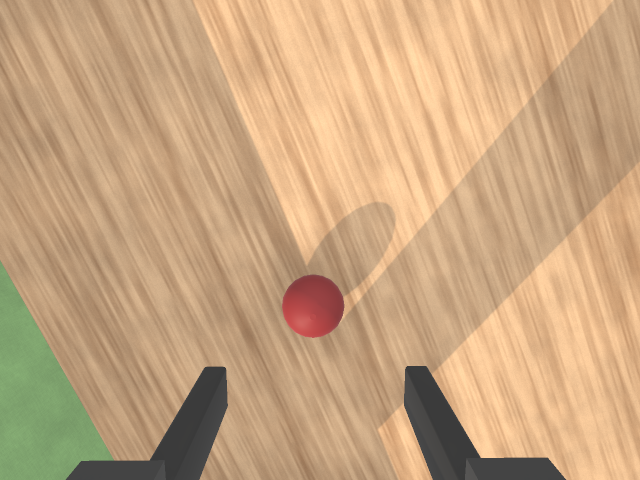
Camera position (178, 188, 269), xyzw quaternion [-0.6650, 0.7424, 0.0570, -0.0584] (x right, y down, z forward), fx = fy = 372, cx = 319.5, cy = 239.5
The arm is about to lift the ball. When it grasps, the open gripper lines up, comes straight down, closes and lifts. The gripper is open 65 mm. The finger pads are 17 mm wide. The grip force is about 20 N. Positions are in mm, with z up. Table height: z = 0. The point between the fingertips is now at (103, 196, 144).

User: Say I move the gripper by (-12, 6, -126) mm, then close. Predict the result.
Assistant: It's held firmly, and lifts cleanly.

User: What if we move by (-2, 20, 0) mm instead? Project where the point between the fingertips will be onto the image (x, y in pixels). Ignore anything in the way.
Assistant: (261, 396)

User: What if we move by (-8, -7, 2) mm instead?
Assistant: (338, 408)

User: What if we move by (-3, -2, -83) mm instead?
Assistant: (319, 312)
